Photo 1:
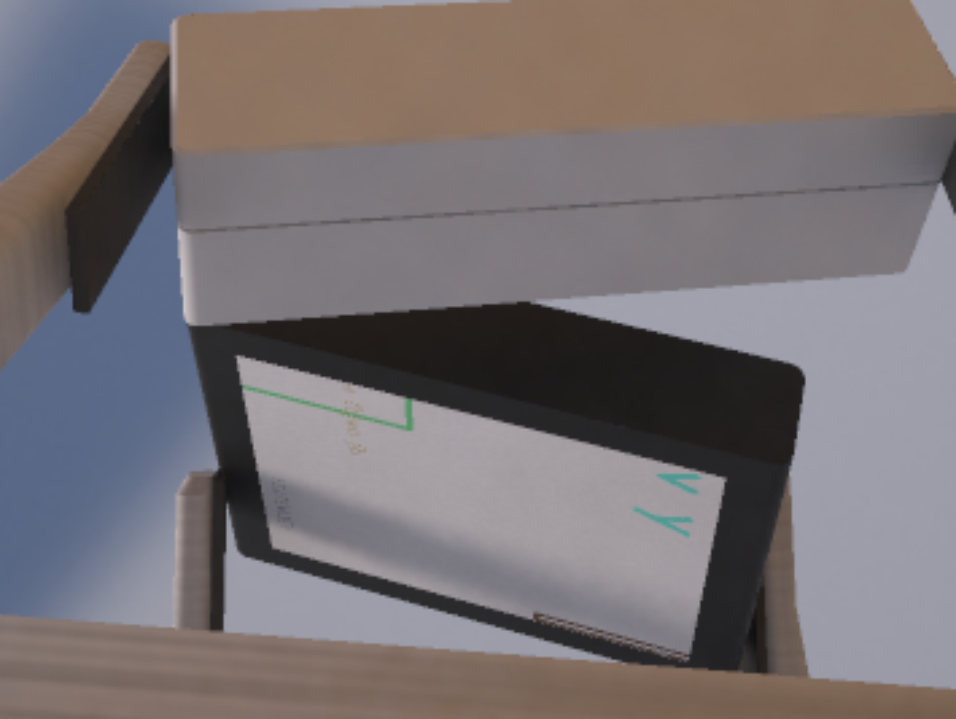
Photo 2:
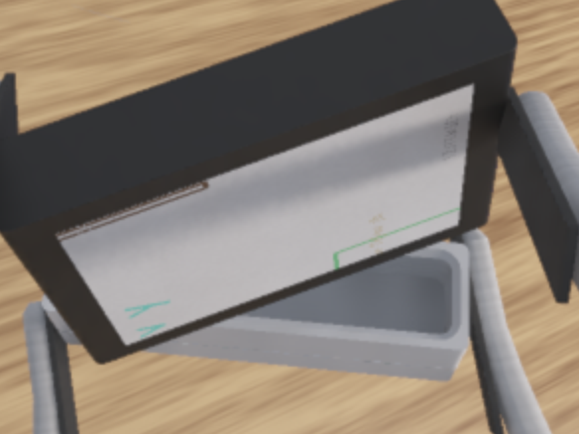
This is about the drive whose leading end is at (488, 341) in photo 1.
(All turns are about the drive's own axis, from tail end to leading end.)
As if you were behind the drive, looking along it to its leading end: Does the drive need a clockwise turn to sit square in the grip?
Yes
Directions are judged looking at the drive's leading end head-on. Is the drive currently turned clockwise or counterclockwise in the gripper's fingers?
Clockwise
